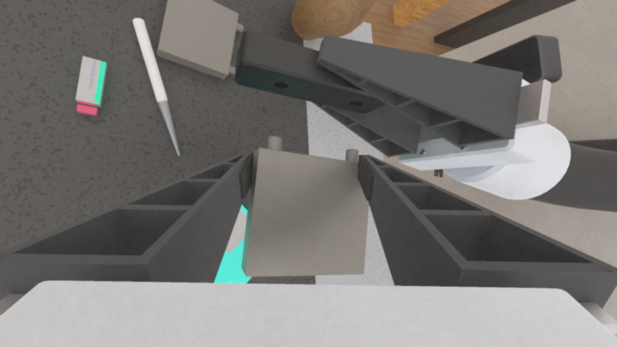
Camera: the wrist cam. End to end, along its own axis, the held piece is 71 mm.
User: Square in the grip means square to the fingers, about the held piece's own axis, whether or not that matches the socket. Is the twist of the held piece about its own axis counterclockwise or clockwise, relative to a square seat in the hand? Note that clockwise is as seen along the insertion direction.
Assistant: clockwise
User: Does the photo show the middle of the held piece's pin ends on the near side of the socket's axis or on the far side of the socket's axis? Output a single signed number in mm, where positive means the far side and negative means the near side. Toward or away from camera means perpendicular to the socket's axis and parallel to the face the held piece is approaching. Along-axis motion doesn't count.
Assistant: 0.0
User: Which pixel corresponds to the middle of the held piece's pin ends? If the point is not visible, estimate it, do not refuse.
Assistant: [316, 143]
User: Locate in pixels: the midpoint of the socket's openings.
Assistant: [320, 95]
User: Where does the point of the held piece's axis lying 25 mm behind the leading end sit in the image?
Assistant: [312, 188]
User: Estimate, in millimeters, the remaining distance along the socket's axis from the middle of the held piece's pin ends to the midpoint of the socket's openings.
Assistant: 28.5 mm
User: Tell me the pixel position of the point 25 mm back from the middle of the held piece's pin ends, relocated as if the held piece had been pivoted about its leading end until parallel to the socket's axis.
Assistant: [312, 188]
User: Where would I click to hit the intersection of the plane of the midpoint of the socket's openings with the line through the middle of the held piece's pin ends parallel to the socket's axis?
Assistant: [320, 95]
